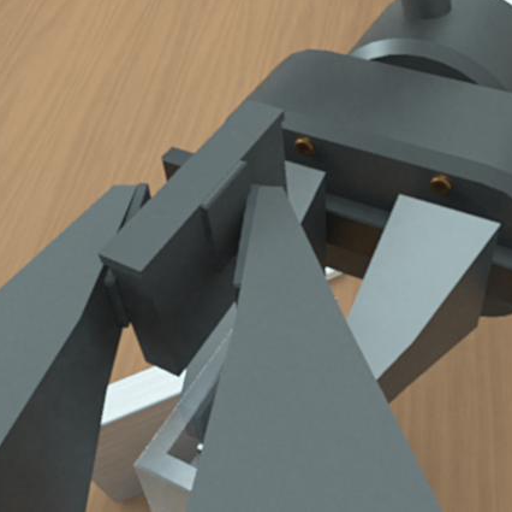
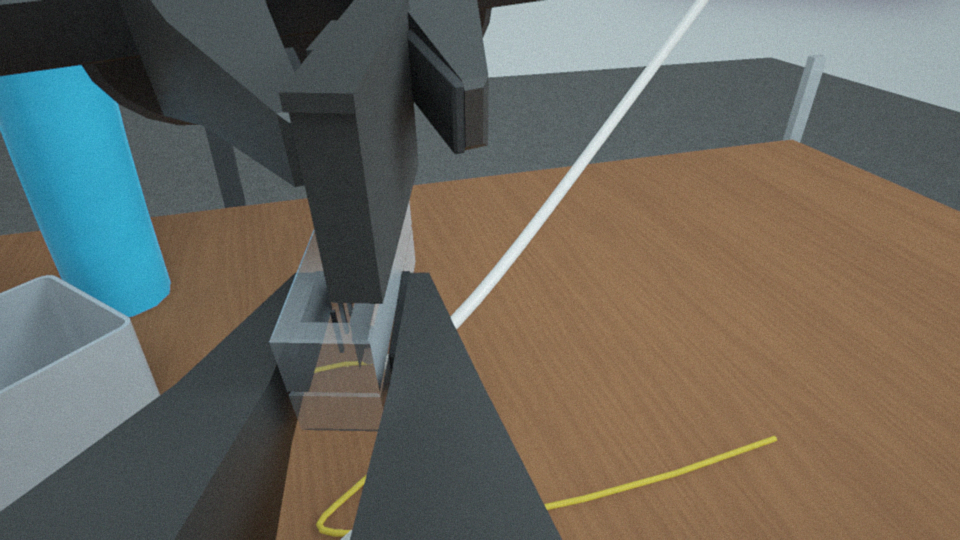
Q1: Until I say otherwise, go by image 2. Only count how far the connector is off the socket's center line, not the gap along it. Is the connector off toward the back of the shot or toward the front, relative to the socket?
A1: Toward the front

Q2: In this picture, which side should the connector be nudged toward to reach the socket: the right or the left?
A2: It should be nudged toward the left.

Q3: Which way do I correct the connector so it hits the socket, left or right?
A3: left

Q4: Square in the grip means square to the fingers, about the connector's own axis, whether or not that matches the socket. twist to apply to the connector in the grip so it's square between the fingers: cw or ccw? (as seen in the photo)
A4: ccw

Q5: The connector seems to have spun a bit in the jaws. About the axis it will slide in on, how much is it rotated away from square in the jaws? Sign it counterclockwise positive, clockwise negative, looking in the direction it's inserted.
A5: -26°

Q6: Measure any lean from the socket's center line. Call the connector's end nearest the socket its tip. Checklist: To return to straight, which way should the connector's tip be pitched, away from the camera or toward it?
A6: The tip should be pitched 3° away from the camera.
